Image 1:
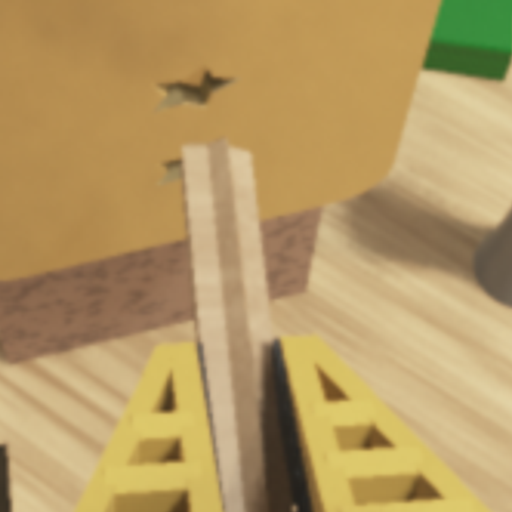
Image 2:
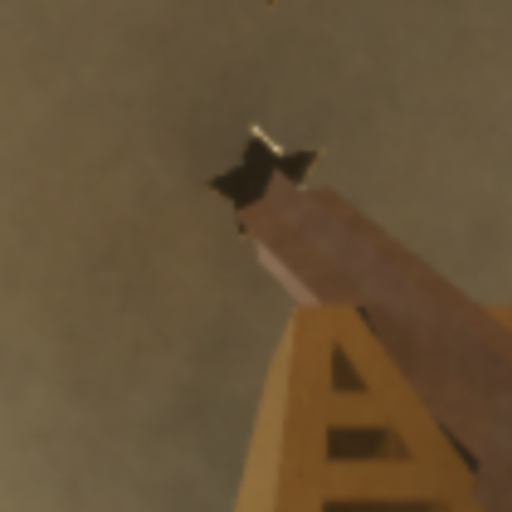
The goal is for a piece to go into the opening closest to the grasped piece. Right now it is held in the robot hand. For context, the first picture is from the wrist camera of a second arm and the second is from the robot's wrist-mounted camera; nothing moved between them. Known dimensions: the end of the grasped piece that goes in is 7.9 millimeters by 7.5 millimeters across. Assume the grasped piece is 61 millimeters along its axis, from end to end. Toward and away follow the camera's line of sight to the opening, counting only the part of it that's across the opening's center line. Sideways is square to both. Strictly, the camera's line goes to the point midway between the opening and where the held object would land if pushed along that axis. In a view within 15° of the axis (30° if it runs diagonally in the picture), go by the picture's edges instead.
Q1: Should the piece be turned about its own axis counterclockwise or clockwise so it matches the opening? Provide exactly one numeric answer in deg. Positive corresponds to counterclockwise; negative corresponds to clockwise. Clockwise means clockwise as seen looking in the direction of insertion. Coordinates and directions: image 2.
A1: 3
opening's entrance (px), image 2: [265, 184]
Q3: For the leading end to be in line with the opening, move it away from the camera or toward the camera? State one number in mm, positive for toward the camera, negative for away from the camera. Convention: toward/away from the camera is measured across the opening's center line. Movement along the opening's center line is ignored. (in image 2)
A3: 0
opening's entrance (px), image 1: [191, 90]
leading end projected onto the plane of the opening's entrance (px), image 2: [262, 183]
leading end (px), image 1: [211, 149]
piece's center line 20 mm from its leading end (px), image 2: [386, 309]
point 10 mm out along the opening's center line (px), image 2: [289, 223]
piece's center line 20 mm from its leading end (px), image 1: [230, 331]
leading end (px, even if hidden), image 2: [279, 212]
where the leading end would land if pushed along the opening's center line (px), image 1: [194, 89]
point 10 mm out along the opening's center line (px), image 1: [215, 170]
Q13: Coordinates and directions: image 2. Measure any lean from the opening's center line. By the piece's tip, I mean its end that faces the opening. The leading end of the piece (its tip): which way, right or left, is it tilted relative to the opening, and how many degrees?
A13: Left, 8°
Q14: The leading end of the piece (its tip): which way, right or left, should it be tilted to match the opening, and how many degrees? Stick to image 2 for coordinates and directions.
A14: Right, 8°
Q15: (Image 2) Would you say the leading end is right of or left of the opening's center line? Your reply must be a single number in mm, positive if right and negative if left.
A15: 0
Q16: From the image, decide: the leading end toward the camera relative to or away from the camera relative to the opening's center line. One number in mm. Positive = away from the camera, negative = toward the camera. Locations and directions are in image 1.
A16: 0
